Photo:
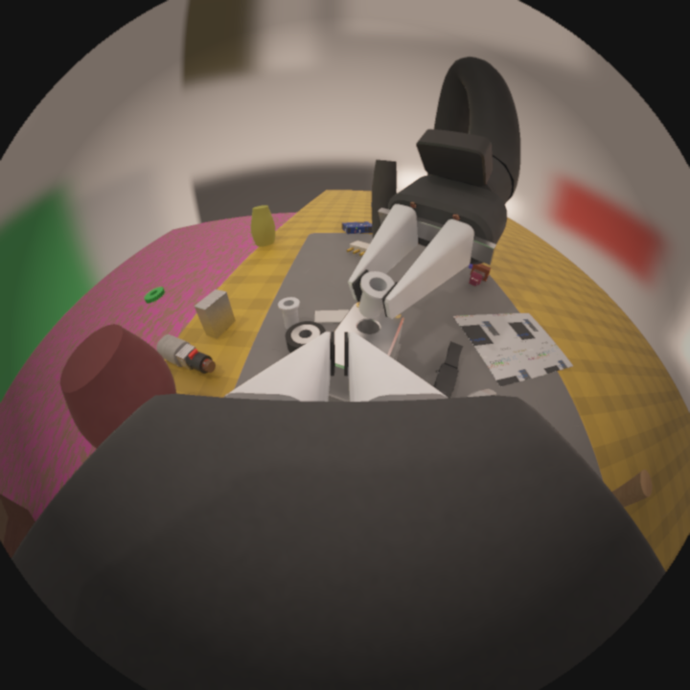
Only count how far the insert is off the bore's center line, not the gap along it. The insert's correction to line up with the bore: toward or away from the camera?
Toward
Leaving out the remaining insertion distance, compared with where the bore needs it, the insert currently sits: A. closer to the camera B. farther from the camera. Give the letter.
B
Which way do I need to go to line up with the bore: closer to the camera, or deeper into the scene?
Closer to the camera.
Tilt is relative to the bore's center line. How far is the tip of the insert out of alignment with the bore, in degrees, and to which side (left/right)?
7.8 degrees, left
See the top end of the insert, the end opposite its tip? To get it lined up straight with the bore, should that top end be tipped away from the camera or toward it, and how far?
Away from the camera, 19.9 degrees.
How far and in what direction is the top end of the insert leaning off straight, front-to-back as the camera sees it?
19.9° toward the camera
